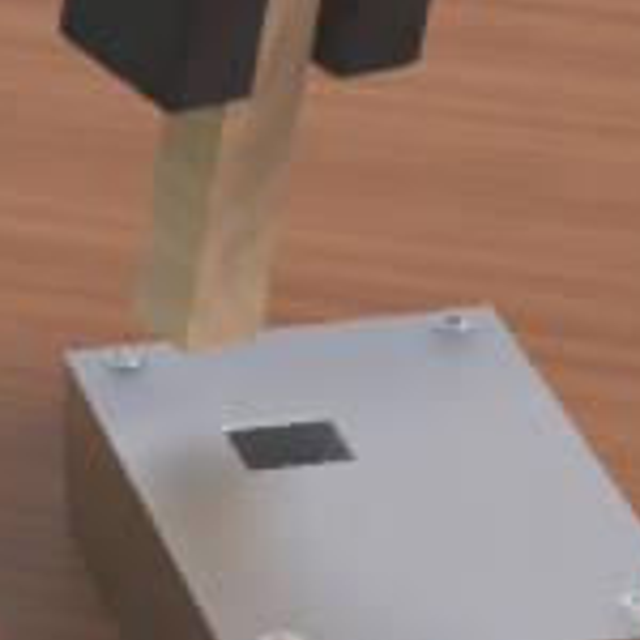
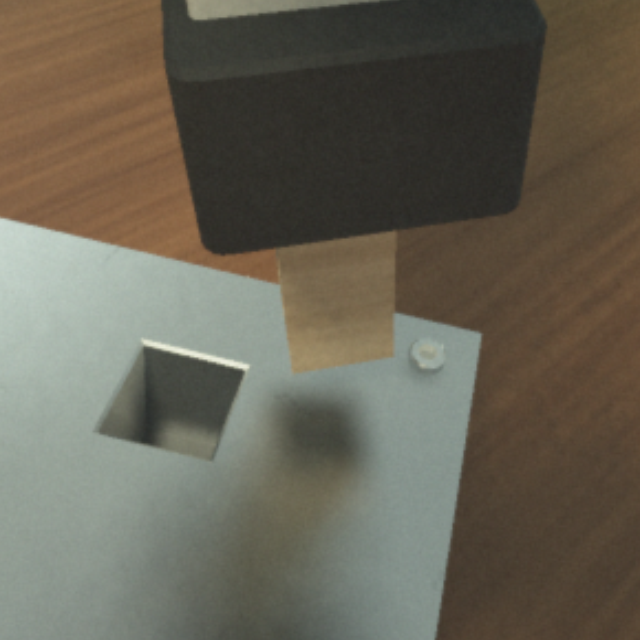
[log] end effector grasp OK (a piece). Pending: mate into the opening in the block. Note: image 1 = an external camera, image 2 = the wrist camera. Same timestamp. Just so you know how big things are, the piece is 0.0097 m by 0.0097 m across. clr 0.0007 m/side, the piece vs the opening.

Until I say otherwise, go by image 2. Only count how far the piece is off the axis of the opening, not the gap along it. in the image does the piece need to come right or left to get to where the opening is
left
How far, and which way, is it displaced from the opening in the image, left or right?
15 mm right
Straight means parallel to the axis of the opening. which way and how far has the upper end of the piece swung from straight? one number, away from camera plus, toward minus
-5.8°
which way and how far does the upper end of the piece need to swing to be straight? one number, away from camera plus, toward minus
+5.8°
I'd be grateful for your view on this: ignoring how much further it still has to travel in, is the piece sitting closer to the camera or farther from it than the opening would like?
farther
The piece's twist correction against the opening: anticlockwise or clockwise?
The twist correction is clockwise.
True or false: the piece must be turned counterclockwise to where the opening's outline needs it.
False
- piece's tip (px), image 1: (194, 328)
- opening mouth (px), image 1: (289, 442)
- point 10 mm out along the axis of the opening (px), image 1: (290, 354)
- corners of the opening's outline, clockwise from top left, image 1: (225, 427), (329, 415), (355, 458), (249, 470)
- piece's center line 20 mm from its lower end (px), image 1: (223, 157)
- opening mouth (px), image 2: (175, 397)
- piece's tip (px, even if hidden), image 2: (335, 326)
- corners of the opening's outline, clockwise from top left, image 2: (143, 342), (246, 367), (209, 458), (97, 430)
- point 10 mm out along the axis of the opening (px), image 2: (174, 331)
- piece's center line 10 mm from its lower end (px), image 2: (332, 263)
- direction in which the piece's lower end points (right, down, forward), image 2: [-0.02, 0.71, 0.70]
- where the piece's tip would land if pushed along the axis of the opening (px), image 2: (328, 376)
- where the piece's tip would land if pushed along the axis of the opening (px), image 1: (194, 397)
